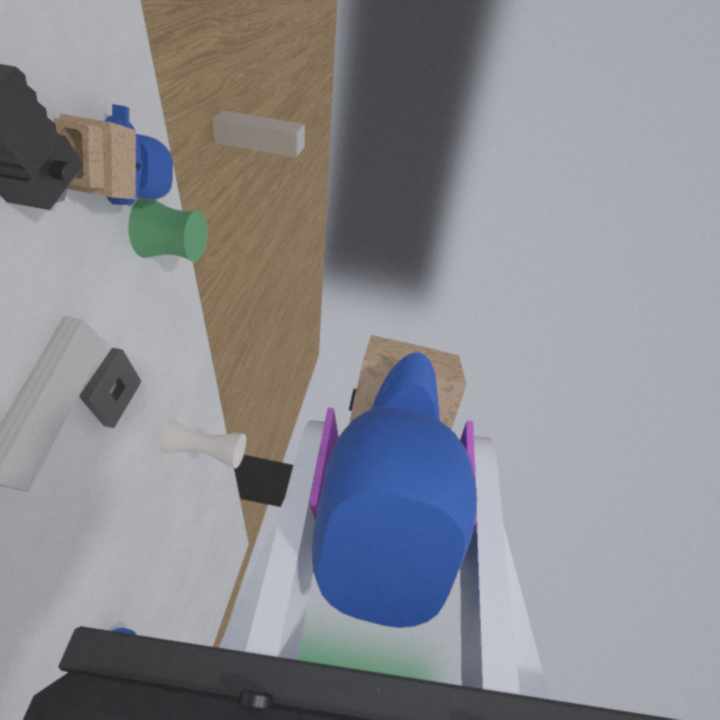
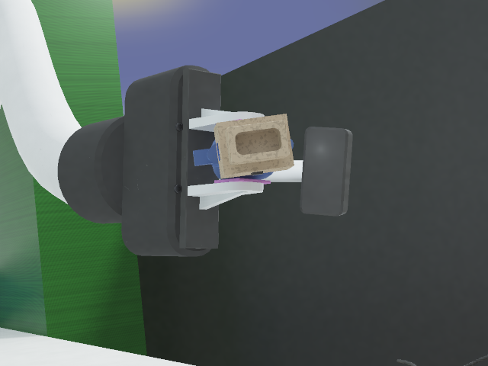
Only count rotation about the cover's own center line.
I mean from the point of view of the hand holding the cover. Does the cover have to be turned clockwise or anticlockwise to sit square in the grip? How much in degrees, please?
9 deg anticlockwise

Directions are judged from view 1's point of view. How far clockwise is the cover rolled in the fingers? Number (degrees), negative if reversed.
9
